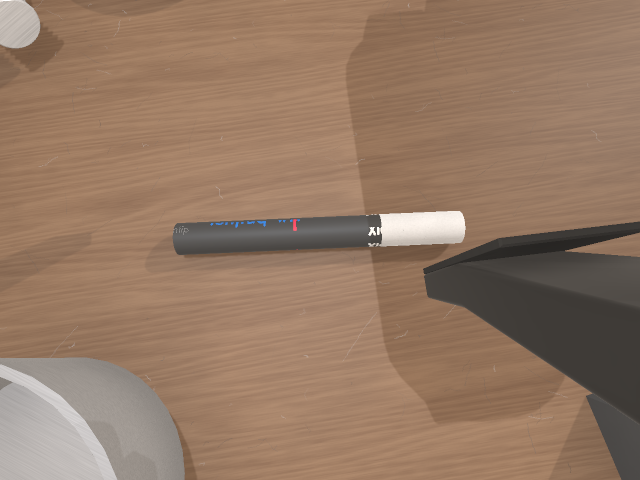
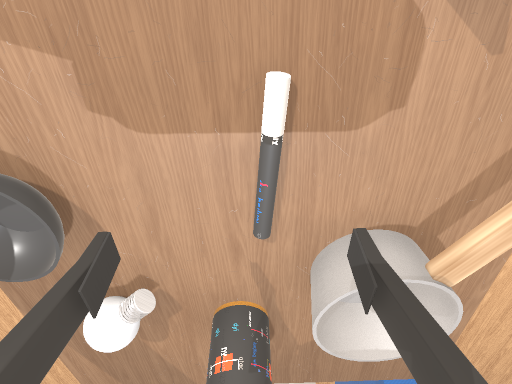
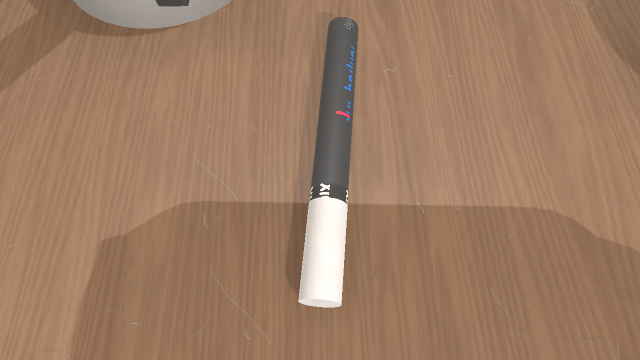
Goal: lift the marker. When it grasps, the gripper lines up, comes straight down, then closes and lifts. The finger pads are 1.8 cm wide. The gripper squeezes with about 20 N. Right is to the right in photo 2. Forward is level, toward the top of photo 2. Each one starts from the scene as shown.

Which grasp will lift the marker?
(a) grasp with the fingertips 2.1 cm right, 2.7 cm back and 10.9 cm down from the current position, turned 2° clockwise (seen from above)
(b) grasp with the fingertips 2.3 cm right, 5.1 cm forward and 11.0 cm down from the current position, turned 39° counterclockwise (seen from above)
(a)

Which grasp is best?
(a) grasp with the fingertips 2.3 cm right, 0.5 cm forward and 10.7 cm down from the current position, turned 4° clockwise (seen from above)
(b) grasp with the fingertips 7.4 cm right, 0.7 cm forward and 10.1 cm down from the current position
(a)

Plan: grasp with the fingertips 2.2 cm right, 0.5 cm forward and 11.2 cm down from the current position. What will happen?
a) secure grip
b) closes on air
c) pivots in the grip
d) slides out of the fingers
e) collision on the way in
a

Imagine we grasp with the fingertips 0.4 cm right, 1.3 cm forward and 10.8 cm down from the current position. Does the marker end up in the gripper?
Yes

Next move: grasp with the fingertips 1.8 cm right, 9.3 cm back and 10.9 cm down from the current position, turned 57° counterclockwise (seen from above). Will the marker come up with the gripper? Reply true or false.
false
